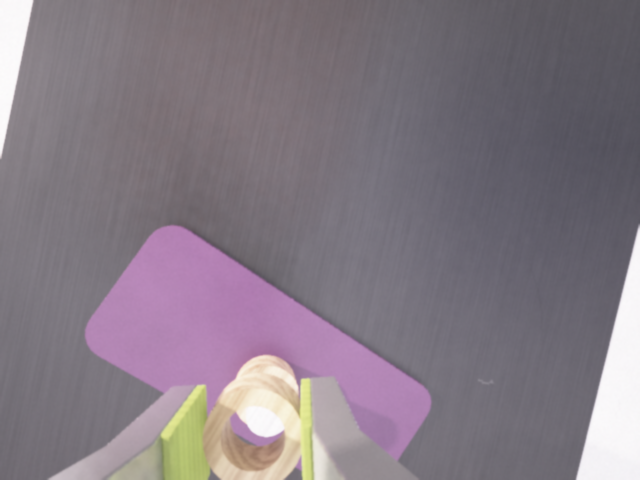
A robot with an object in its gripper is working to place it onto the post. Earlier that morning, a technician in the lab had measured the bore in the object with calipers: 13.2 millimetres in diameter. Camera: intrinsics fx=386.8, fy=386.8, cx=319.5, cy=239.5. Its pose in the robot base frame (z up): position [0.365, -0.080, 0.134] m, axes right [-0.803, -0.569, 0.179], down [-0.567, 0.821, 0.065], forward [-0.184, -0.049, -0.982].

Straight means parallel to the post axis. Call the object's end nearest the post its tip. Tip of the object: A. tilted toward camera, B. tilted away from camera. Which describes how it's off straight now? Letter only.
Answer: B
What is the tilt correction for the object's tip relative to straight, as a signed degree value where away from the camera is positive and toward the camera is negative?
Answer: -5°
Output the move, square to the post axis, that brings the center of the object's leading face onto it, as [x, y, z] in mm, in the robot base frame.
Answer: [-9.6, 8.0, 0.0]
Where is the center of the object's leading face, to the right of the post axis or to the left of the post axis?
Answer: Left
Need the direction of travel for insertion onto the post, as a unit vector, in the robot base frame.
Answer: [0.00, 0.00, -1.00]
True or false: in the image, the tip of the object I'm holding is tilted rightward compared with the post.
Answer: True
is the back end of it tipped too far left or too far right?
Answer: left
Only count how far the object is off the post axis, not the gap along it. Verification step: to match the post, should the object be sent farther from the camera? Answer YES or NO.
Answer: YES
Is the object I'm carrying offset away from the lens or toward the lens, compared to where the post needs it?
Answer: It's offset toward the lens.
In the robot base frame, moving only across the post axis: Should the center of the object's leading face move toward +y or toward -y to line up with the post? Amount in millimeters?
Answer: 8.0 mm +y
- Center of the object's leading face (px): (259, 417)
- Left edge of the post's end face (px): (246, 418)
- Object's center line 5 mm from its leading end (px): (256, 427)
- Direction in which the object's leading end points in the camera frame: [-0.04, 0.01, 1.00]
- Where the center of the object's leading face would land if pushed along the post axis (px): (257, 375)
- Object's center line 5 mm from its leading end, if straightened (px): (259, 429)
